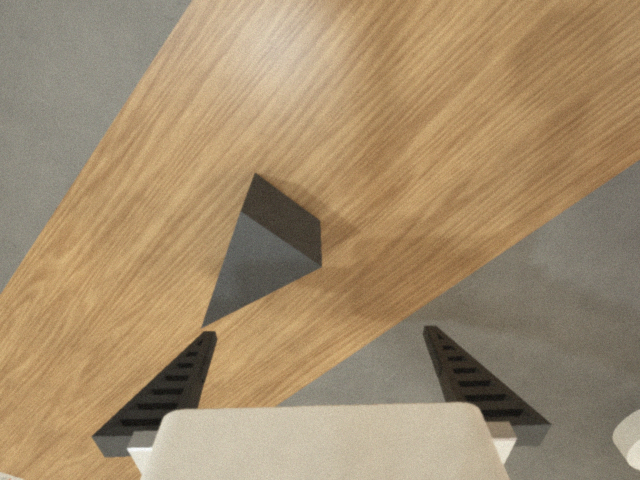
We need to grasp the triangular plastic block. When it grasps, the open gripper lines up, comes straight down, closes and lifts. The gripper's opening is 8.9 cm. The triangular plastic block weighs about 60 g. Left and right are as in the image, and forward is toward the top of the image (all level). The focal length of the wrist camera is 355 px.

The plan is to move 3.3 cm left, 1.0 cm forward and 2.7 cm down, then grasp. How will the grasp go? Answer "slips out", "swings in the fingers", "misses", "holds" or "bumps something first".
holds
